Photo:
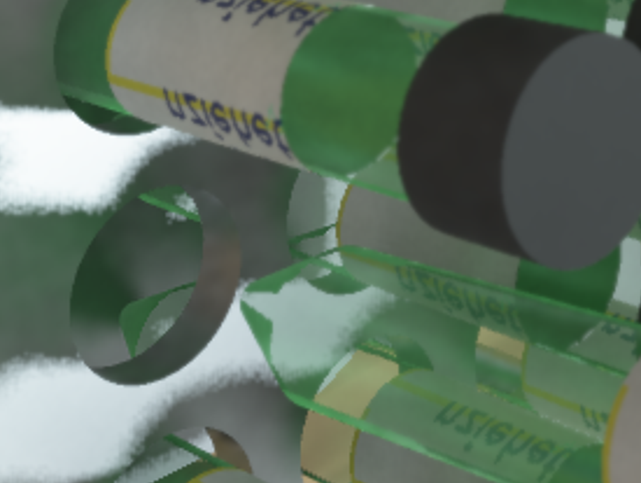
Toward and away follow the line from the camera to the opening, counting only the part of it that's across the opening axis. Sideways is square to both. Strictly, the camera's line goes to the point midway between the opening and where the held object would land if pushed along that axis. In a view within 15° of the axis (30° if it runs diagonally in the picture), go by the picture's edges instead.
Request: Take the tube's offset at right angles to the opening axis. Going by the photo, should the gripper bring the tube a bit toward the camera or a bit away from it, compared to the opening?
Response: A bit toward the camera, 4.7 mm.

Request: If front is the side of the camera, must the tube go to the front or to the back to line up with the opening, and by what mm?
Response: To the front, 4.7 mm.

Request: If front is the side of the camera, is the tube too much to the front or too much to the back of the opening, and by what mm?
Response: Too much to the back, 4.7 mm.

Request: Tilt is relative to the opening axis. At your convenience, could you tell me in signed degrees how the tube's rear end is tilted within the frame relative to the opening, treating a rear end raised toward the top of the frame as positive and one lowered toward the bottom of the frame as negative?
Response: +2°

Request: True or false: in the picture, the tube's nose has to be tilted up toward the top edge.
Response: True

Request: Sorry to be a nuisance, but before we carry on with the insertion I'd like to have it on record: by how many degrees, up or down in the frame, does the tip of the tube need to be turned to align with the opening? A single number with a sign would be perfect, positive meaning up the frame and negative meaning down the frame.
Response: +2°

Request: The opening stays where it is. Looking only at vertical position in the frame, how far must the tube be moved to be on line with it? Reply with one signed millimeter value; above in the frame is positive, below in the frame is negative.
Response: -1.7 mm

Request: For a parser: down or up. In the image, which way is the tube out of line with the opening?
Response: up
